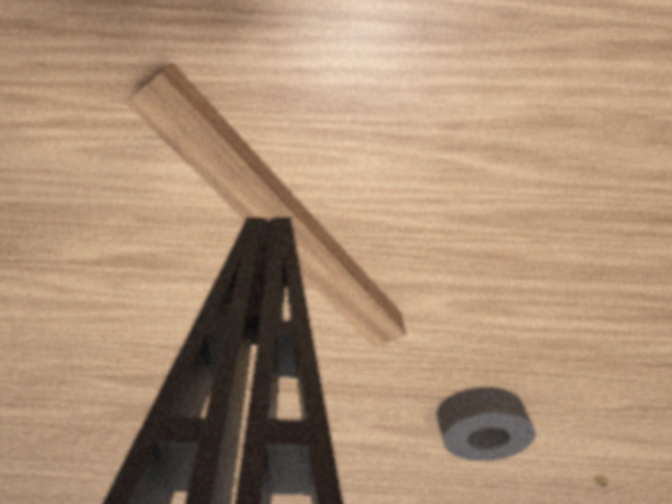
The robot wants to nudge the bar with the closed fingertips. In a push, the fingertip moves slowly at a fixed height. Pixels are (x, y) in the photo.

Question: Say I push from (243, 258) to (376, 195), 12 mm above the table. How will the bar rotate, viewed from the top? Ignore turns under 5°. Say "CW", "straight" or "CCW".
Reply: CCW
